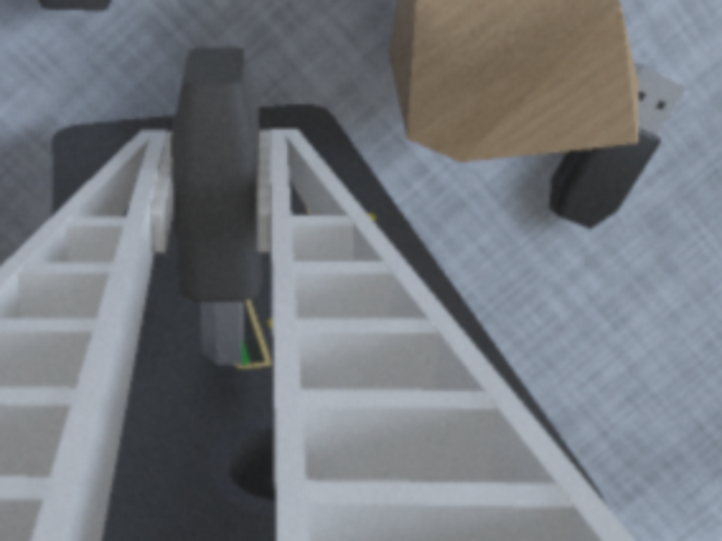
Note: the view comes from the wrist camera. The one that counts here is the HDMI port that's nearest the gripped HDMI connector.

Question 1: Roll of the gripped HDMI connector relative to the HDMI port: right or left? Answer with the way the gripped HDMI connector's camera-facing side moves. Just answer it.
Left

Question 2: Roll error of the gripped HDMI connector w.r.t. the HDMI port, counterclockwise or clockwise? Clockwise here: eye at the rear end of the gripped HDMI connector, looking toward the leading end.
Clockwise

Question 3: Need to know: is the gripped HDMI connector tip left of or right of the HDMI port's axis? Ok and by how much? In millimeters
Left, 1.4 mm

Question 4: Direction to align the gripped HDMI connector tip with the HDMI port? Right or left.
Right

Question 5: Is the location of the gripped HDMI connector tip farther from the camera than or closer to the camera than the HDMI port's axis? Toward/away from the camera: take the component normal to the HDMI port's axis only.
Closer

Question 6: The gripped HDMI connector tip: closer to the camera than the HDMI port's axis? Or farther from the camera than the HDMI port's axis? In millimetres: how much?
Closer, 4.1 mm

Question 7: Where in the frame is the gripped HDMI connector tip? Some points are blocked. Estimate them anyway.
(223, 328)

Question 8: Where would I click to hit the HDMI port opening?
(235, 329)

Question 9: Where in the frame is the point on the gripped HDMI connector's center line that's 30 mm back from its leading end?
(215, 95)

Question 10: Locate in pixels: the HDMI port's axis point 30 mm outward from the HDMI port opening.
(228, 105)

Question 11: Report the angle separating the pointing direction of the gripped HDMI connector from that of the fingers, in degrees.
90°

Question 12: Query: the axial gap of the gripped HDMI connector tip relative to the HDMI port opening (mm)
3.0 mm

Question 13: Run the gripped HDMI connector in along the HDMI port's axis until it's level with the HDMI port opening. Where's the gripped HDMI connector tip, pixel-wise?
(224, 350)
